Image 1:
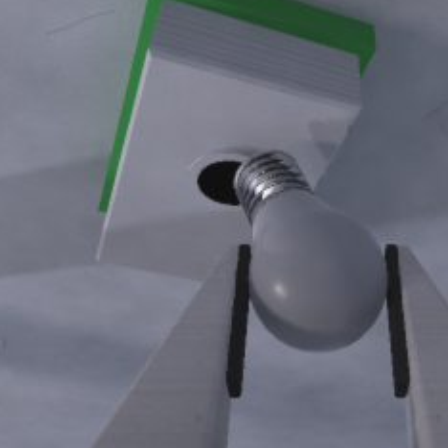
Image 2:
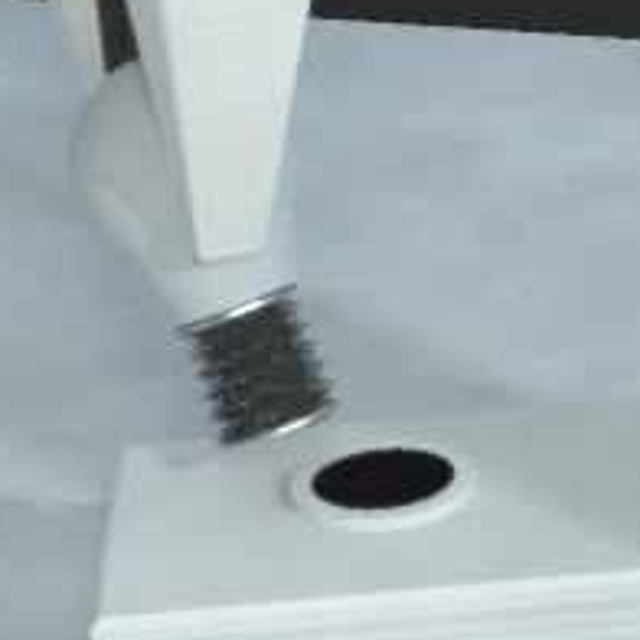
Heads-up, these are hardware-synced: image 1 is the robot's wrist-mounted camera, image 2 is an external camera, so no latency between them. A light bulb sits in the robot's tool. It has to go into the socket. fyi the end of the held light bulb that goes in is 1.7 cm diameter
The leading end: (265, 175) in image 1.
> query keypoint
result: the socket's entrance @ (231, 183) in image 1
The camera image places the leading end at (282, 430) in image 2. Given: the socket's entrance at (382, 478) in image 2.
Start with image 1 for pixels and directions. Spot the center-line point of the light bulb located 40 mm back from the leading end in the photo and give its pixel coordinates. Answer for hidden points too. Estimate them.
(326, 295)

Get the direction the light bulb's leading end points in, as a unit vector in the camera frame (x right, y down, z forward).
[-0.37, -0.51, 0.77]

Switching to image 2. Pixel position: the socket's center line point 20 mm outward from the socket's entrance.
(367, 330)

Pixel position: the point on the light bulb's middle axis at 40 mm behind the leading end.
(166, 132)

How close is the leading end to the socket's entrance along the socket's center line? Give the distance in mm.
5.2 mm

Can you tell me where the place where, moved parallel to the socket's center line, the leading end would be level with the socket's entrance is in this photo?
(287, 468)

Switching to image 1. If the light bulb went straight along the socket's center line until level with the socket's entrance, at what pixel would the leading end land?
(266, 160)

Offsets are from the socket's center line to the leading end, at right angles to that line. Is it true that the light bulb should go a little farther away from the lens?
Yes

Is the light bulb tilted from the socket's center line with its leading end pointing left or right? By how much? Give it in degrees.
left, 20°

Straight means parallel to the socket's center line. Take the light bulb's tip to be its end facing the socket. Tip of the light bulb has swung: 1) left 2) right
1

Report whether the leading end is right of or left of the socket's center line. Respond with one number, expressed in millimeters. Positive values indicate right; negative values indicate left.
8.3

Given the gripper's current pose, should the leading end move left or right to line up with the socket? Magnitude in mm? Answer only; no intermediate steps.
left, 8.3 mm

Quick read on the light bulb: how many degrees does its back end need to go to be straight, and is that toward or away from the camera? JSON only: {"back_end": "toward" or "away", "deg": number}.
{"back_end": "away", "deg": 12}

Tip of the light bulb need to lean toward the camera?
Yes
